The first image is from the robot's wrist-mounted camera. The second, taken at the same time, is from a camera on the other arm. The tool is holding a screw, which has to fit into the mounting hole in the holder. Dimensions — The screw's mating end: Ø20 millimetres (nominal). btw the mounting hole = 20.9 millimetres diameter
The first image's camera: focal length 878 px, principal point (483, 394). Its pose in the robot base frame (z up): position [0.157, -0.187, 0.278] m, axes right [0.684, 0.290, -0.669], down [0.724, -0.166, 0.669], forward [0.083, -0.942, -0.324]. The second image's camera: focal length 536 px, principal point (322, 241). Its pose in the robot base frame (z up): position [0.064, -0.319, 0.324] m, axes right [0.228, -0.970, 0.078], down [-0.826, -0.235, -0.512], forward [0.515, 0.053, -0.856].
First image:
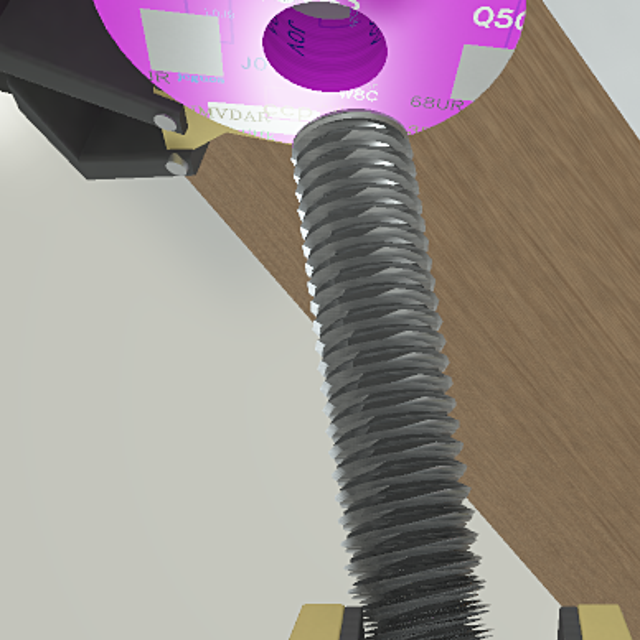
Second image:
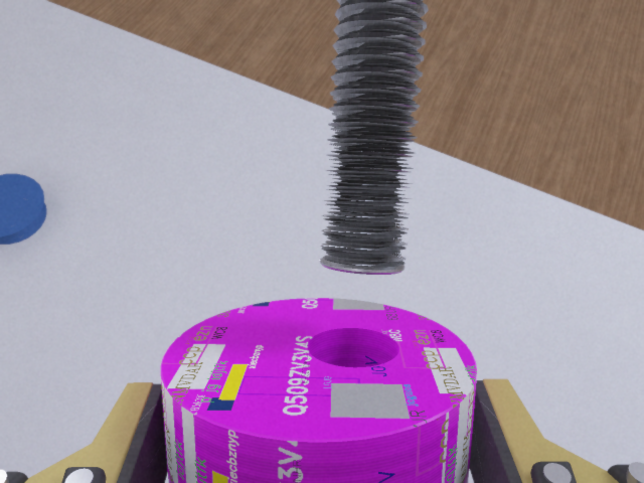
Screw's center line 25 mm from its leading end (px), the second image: (370, 156)
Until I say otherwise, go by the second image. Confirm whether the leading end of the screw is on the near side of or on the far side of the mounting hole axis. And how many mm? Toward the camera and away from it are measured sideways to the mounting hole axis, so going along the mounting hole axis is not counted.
4 mm to the far side
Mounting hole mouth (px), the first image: (325, 49)
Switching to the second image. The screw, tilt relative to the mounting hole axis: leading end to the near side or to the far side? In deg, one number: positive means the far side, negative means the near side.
-8
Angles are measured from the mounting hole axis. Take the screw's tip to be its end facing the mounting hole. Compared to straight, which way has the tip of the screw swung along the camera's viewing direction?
Toward the camera
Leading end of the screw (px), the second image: (361, 267)
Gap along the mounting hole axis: 17 mm
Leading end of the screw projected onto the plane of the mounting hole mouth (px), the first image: (350, 60)
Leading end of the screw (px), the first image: (350, 142)
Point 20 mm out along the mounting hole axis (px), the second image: (354, 261)
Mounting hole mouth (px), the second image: (353, 346)
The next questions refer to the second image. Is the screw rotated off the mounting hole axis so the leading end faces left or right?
Left
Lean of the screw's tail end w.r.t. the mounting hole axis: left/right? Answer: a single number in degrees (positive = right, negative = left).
3
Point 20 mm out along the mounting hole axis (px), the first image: (324, 146)
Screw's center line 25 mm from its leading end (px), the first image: (371, 279)
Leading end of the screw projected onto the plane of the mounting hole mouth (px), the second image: (360, 338)
